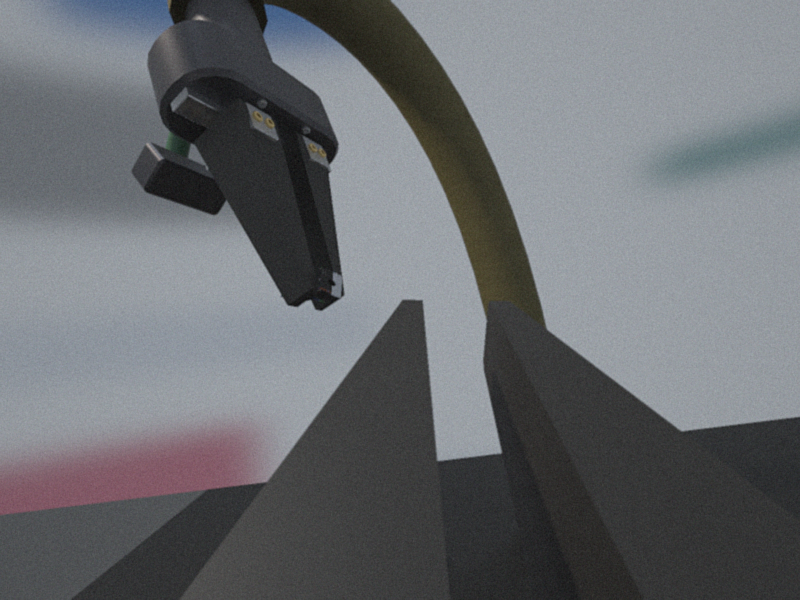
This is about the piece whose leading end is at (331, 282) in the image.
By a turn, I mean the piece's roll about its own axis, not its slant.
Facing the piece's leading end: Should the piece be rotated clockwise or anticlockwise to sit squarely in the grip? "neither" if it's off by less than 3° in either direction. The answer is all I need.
Anticlockwise
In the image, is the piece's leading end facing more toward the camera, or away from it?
Toward
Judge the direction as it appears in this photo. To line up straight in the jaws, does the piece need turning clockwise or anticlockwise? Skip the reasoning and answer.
Anticlockwise
